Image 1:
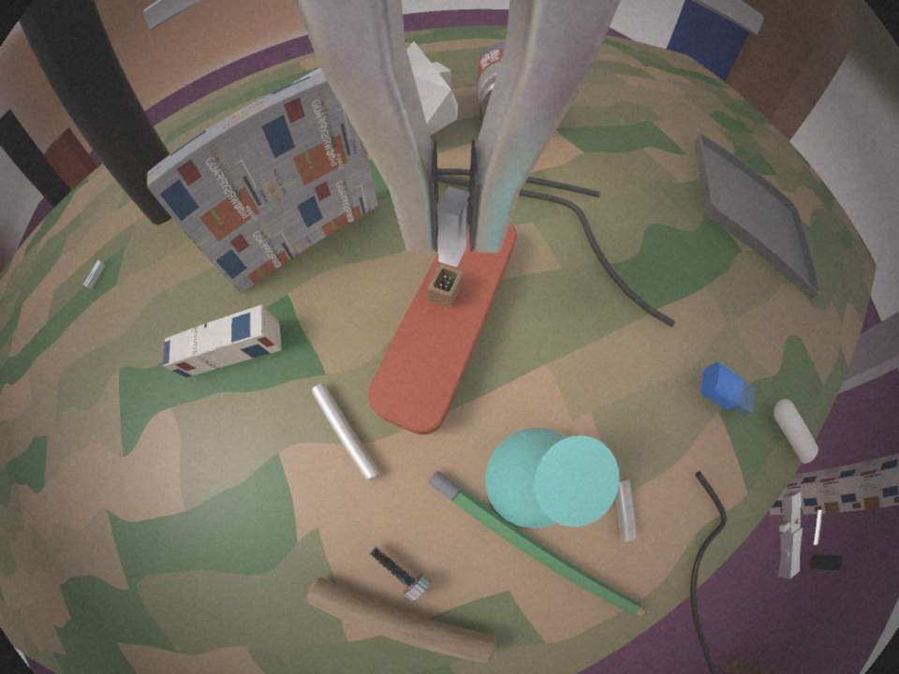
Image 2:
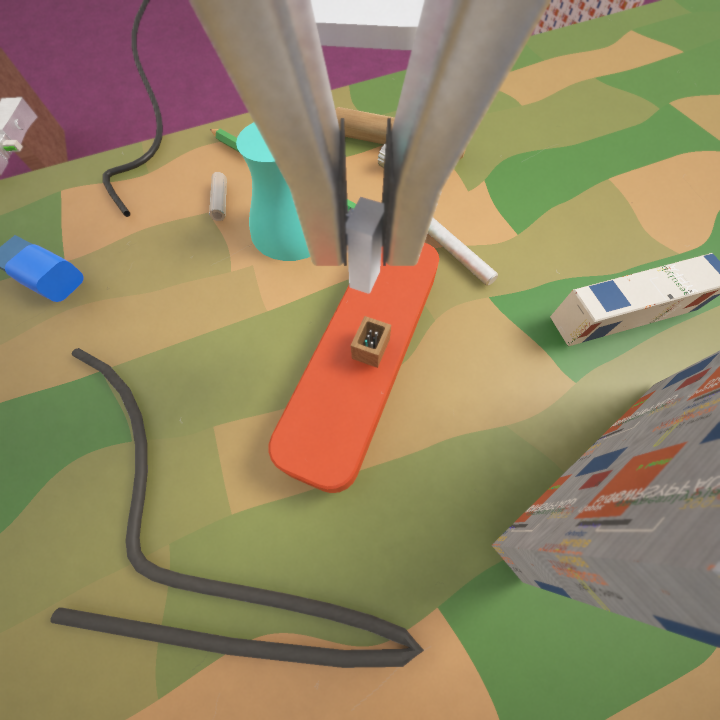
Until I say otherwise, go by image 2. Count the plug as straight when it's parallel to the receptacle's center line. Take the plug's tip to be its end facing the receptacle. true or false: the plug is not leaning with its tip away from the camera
false

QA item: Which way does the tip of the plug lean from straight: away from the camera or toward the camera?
The tip leans 2° away from the camera.

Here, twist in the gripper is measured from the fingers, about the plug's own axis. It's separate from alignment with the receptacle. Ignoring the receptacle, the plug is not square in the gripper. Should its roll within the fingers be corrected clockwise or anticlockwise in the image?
Anticlockwise

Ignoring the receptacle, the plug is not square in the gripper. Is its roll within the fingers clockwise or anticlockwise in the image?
Clockwise

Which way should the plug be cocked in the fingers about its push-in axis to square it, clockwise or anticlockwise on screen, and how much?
anticlockwise, 22°

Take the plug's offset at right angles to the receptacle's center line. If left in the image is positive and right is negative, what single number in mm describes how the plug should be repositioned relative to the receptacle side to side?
-2 mm

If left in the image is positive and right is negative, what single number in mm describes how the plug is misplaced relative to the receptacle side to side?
+2 mm

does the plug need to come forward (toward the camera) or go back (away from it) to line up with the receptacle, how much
forward, 6 mm

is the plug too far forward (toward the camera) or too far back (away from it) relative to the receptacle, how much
too far back, 6 mm
